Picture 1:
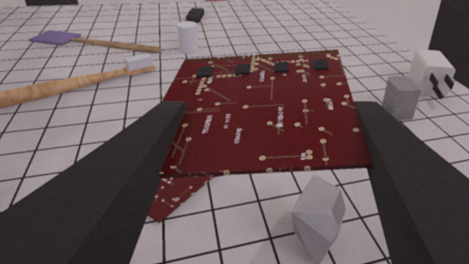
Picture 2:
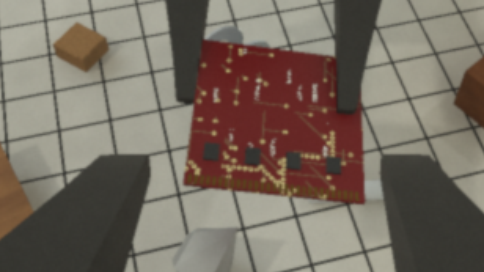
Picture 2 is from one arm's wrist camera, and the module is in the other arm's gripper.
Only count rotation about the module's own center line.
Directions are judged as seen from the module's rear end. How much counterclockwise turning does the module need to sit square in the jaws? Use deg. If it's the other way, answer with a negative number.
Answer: -4
